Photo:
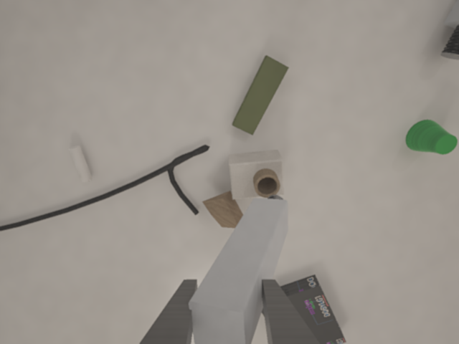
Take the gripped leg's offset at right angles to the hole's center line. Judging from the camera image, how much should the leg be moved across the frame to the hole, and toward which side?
2 mm toward the left
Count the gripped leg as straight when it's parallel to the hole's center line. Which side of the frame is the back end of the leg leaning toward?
Left
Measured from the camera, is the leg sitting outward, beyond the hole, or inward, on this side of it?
Outward
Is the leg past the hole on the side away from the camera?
Yes
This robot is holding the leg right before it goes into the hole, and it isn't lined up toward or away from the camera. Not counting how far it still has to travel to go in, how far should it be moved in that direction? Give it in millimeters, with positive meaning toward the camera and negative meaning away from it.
+8 mm
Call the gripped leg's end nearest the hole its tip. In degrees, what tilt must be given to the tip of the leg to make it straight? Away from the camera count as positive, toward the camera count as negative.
-13°
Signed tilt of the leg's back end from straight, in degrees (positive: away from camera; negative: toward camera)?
-13°
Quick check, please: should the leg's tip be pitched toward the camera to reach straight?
Yes
